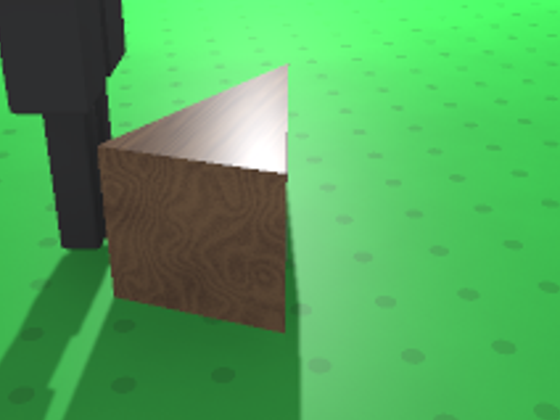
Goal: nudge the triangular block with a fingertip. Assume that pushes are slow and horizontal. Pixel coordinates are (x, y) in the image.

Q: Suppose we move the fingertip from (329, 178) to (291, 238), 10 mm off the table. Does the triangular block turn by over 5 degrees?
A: No
